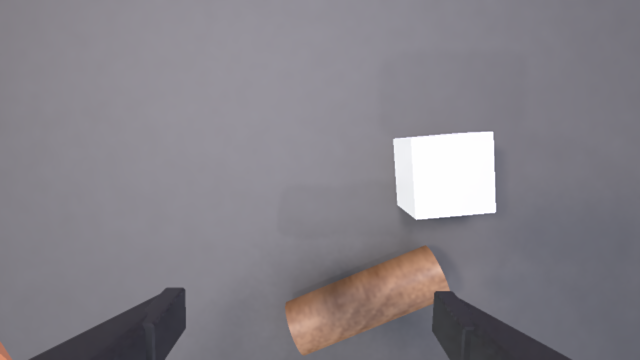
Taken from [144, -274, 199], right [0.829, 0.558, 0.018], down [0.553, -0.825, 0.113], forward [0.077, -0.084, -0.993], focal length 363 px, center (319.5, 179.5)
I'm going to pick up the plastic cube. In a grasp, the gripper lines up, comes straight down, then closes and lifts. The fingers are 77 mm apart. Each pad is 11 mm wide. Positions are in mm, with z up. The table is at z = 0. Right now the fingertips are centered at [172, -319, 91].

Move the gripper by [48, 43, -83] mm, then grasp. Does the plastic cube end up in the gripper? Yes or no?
No

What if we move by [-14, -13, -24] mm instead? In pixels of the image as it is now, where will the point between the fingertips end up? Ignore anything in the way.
[261, 289]

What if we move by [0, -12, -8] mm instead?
[291, 326]
